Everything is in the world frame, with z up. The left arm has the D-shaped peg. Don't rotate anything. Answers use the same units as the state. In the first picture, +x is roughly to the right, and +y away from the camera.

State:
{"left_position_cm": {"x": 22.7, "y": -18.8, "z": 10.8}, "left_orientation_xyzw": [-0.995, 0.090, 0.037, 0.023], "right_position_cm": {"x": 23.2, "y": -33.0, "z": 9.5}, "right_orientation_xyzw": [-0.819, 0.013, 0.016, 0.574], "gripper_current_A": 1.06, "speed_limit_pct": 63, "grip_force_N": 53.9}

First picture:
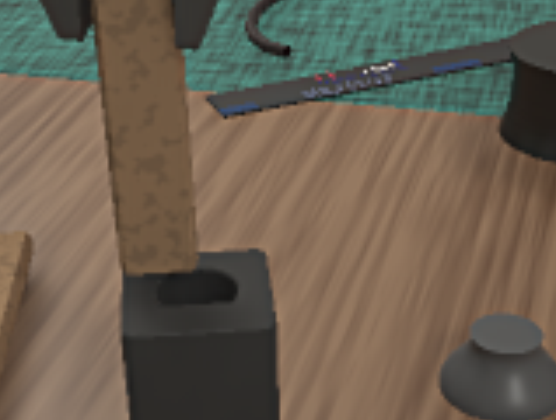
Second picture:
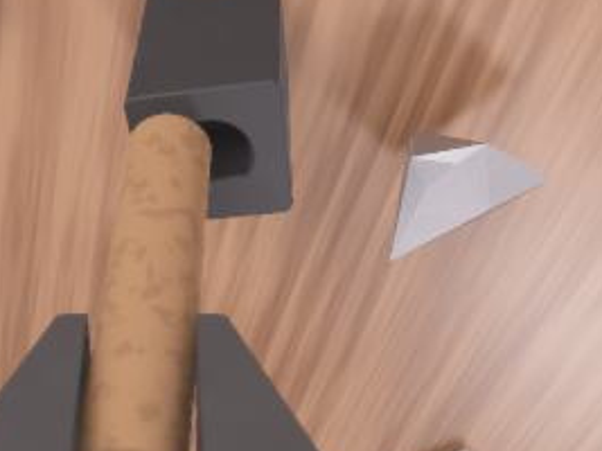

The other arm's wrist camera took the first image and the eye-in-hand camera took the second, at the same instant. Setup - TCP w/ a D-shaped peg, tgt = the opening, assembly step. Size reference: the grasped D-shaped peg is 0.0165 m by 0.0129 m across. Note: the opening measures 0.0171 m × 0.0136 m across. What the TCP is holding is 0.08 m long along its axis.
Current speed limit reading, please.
63%
